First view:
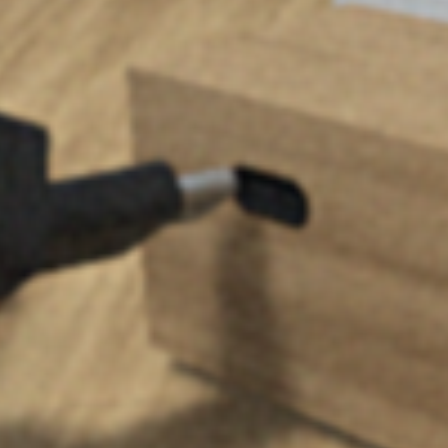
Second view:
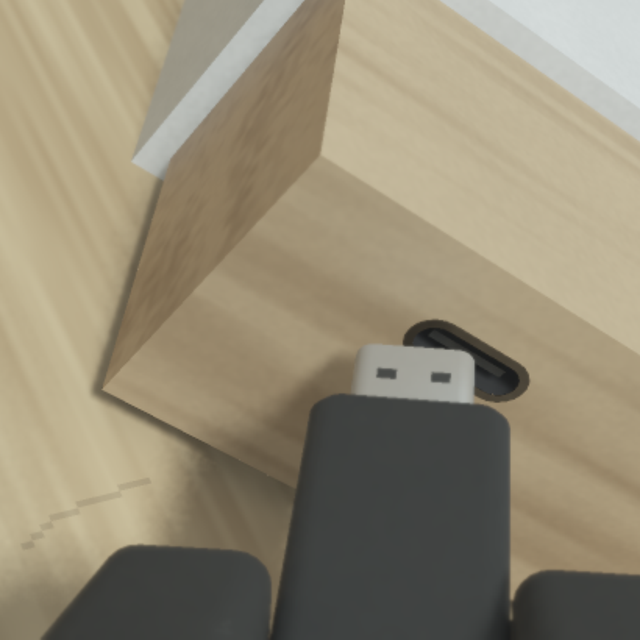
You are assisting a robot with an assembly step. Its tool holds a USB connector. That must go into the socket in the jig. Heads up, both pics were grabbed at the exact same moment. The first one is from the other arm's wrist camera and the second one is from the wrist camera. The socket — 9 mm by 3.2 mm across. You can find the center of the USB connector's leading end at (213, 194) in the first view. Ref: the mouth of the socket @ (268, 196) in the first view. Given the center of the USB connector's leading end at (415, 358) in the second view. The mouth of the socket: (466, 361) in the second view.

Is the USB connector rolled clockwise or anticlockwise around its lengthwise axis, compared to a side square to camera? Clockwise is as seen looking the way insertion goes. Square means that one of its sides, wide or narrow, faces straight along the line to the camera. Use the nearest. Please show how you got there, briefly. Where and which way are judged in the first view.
Across its tip, its midline runs from (208, 181) to (218, 207)
Square to the camera, that would run from (210, 180) to (216, 208)
So it's rolled about 15° anticlockwise
Final answer: anticlockwise
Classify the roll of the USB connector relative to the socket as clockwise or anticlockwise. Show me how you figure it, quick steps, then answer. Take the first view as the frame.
Across its tip, its midline runs from (208, 181) to (218, 207)
Matched to the socket, that would run from (213, 180) to (213, 208)
So it's rolled about 35° anticlockwise
Final answer: anticlockwise
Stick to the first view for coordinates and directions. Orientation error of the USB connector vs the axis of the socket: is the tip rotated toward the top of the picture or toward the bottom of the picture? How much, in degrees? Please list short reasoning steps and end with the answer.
Tip at (213, 194)
10 mm back along its center line: (116, 214)
If it were straight, that would be at (121, 225)
The difference has a component of 11.8 px toward the top of the picture
At about 12.0 px/mm, that's 11.8 / 12.0 = 1.0 mm
Its back end leans asin(1.0 / 10) = 6° that way, so its tip points toward the bottom of the picture
Final answer: 6° down
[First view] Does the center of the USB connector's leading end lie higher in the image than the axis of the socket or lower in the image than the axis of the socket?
higher
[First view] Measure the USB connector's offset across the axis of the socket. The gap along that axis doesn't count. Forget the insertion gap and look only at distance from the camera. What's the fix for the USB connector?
Move it toward the camera.
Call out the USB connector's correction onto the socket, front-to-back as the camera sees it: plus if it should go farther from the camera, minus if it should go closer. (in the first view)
-4.1 mm
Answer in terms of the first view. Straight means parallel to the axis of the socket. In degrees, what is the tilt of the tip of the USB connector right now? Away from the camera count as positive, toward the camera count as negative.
-2°
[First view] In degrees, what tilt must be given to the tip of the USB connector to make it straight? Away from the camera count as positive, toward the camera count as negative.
+2°
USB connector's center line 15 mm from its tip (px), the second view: (402, 514)
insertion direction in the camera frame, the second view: [0.02, -0.63, 0.78]
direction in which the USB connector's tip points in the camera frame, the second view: [0.03, -0.55, 0.84]
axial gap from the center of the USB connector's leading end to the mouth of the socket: 2.5 mm
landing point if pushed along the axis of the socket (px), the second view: (416, 334)
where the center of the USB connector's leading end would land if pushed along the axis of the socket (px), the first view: (234, 186)
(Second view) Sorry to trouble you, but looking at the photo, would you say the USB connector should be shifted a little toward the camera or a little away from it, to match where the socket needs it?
away
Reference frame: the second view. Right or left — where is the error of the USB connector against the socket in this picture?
Left
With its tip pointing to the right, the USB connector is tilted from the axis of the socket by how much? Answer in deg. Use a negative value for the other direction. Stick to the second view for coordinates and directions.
1
